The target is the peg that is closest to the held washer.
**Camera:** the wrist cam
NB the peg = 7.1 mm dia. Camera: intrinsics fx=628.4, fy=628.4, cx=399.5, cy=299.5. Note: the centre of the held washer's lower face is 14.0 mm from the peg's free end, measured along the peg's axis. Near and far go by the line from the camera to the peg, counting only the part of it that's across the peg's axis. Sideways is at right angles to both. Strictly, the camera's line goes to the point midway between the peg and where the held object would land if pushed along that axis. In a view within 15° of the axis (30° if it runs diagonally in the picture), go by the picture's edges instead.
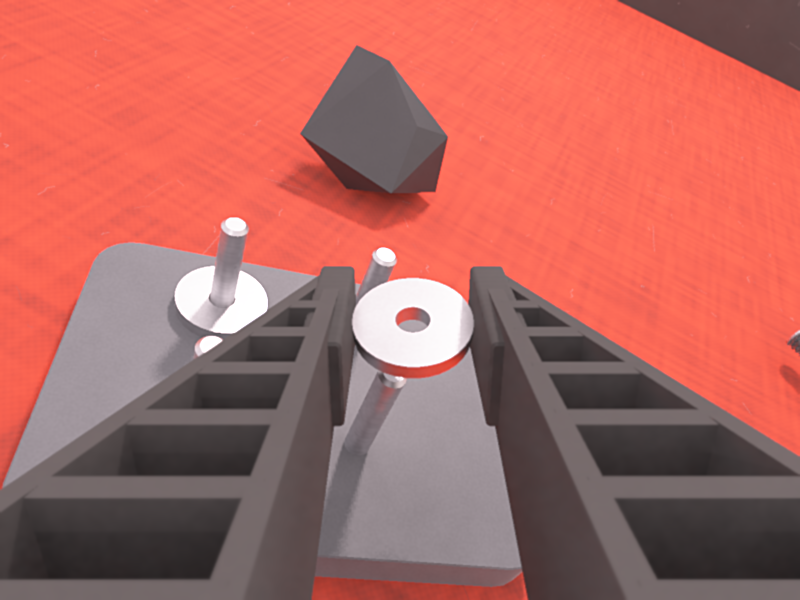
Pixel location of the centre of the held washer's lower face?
(412, 332)
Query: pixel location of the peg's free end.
(393, 373)
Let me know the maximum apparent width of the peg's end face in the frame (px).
21
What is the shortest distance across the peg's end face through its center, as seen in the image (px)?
16
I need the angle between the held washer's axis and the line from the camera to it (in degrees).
42
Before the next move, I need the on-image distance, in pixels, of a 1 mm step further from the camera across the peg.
3.2
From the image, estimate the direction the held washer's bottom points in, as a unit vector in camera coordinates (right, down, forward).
[0.00, 0.71, 0.70]
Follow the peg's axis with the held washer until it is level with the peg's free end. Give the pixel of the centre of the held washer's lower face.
(393, 370)
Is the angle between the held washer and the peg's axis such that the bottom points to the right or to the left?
Right
